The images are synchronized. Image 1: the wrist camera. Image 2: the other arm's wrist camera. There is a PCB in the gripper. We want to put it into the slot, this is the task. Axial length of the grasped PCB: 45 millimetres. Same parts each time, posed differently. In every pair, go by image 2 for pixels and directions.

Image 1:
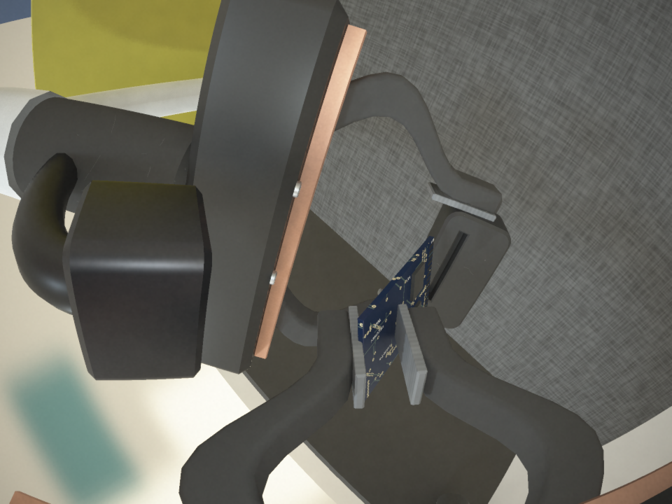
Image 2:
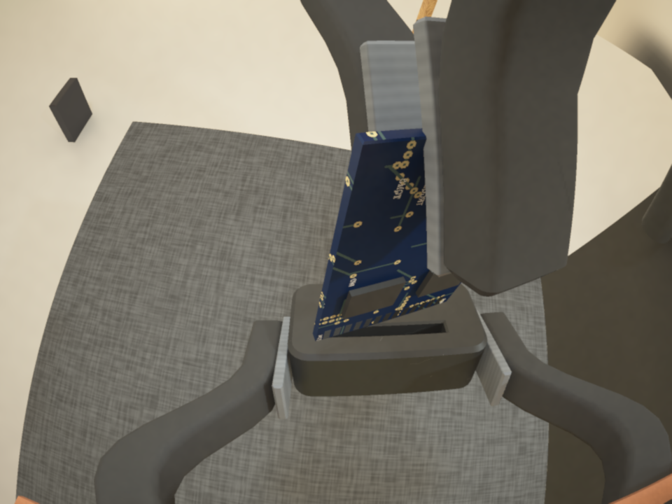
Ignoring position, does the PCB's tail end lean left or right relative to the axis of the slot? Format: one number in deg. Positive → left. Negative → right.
-12

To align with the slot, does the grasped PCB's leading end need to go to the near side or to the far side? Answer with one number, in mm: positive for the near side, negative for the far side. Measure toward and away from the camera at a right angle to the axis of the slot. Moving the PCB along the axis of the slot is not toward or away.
-7.4
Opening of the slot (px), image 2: [382, 329]

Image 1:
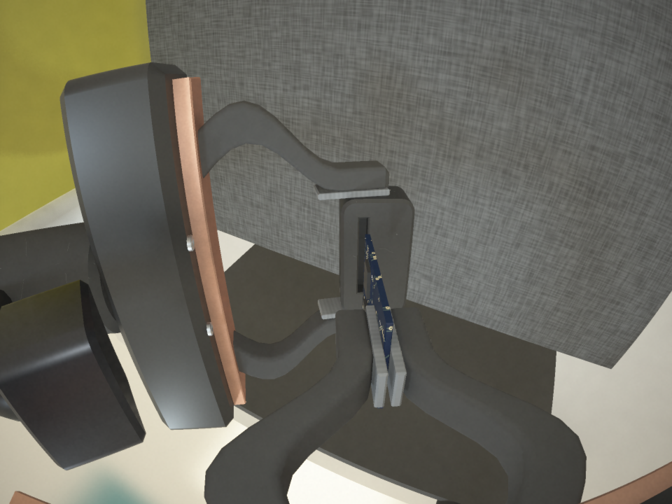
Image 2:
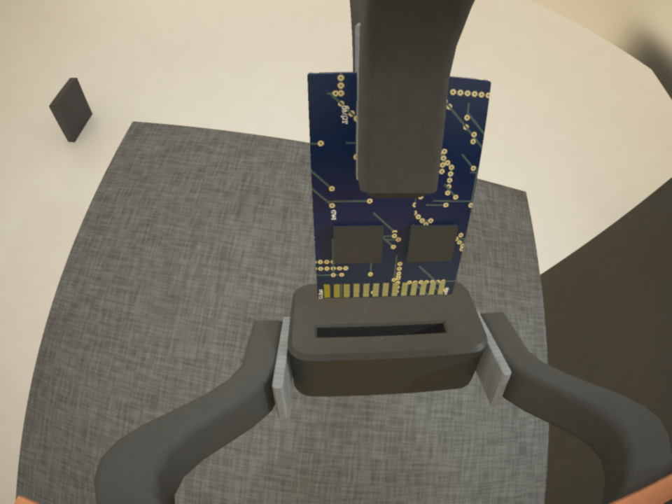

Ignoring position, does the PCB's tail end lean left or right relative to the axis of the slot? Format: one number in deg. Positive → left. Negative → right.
0

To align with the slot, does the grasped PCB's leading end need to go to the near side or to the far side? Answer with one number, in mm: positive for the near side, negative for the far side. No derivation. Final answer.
0.0
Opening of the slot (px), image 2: [382, 329]
